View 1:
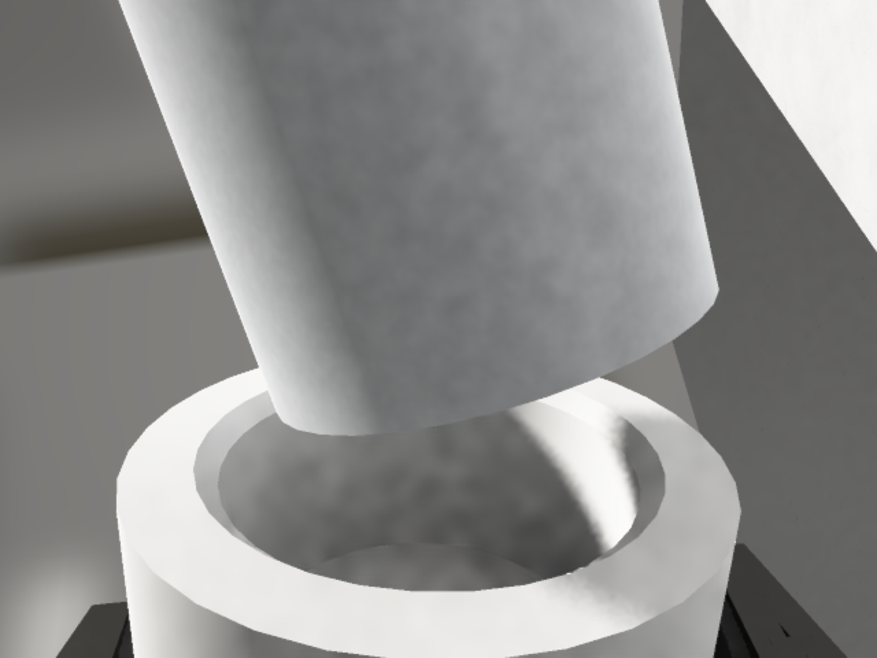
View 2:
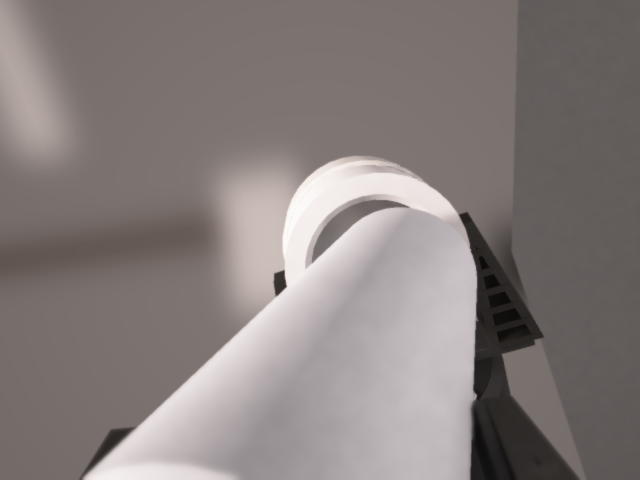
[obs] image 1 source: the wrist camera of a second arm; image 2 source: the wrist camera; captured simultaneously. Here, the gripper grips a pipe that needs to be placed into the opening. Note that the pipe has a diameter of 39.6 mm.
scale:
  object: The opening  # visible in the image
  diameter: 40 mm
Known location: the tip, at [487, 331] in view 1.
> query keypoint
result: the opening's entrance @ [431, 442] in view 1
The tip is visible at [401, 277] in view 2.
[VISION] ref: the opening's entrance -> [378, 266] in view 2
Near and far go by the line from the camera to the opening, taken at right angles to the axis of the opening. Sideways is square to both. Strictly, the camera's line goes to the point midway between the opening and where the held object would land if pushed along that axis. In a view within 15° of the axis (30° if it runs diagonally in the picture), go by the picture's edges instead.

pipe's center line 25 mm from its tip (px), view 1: [404, 50]
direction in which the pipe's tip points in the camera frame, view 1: [0.29, 0.93, 0.23]
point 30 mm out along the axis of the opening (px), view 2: [396, 301]
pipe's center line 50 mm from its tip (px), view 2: [361, 364]
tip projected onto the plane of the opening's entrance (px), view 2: [394, 265]
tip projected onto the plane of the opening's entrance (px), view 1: [480, 449]
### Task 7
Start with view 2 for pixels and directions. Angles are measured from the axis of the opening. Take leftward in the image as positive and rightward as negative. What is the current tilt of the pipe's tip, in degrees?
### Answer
-18°
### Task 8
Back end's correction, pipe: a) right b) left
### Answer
a
